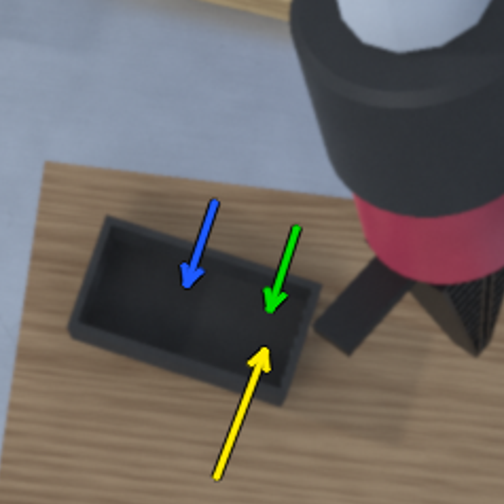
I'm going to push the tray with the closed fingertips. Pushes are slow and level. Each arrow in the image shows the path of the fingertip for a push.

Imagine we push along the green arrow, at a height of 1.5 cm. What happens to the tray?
It slides, and turns clockwise by about 20° (seen from above).

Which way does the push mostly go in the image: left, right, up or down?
down
